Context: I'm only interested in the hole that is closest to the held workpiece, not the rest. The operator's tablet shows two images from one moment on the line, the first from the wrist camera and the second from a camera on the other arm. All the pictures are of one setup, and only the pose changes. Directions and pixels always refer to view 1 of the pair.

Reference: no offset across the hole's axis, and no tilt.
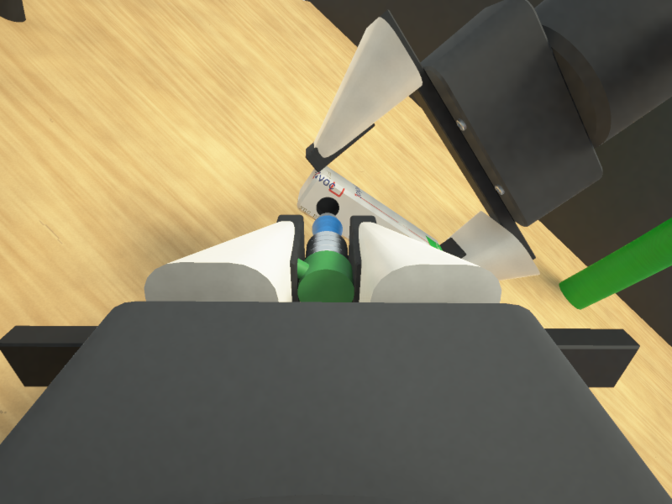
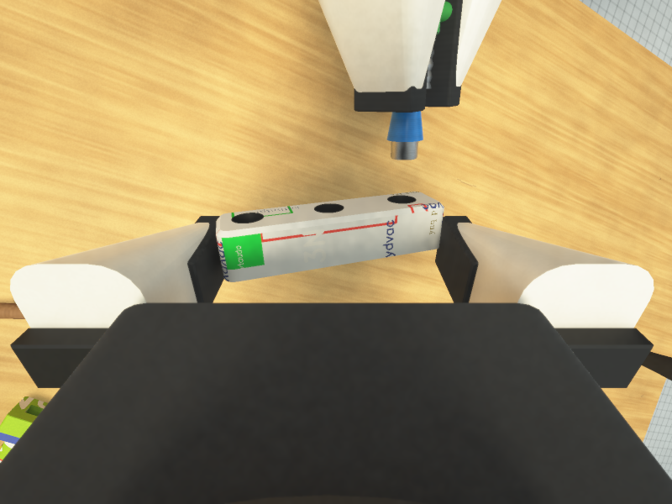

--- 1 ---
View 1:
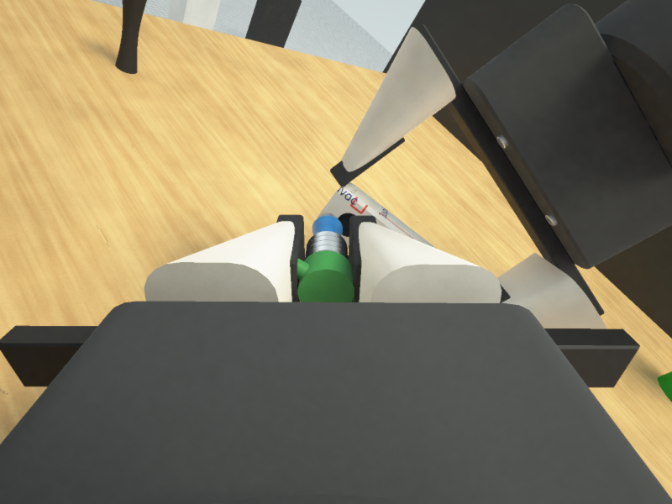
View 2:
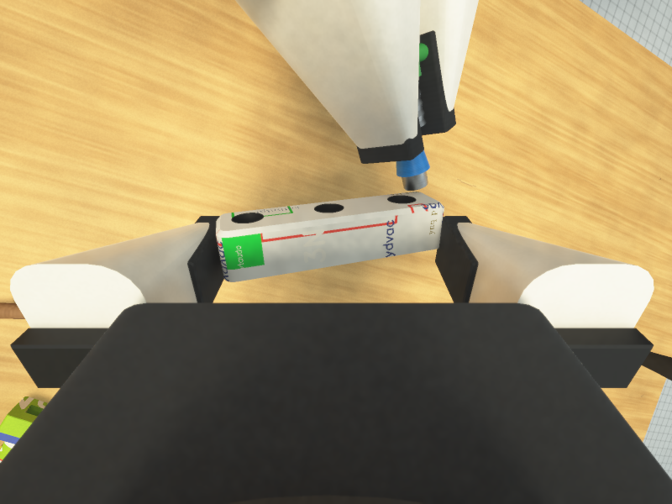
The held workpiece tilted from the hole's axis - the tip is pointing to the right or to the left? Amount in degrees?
12 deg left
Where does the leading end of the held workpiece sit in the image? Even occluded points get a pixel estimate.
[327, 222]
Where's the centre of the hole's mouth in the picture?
[348, 225]
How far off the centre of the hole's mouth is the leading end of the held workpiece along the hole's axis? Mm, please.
3.3 mm

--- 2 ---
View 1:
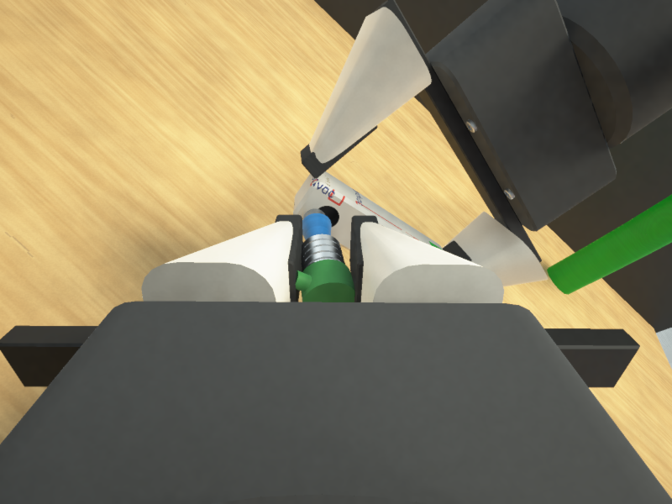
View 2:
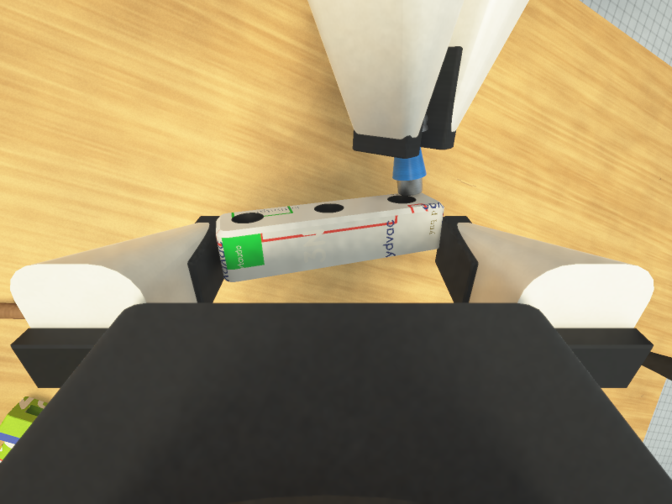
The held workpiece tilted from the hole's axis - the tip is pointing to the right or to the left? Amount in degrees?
5 deg left
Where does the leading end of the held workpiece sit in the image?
[314, 217]
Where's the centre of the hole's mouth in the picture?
[326, 217]
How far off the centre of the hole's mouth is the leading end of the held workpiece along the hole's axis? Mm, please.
1.7 mm

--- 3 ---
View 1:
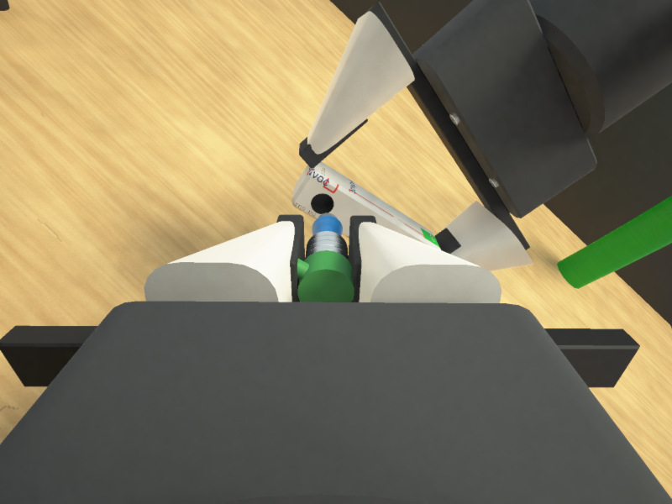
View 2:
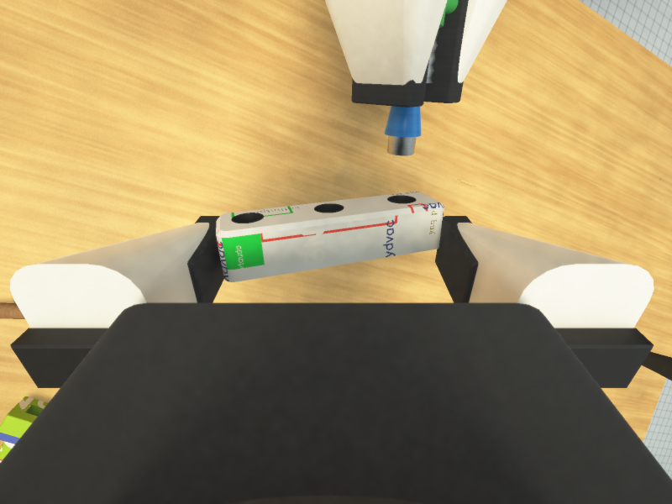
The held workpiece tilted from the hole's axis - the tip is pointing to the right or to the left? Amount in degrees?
1 deg right
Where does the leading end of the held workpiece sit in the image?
[327, 222]
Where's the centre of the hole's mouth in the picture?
[322, 204]
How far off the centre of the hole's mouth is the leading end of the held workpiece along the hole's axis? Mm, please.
16.2 mm
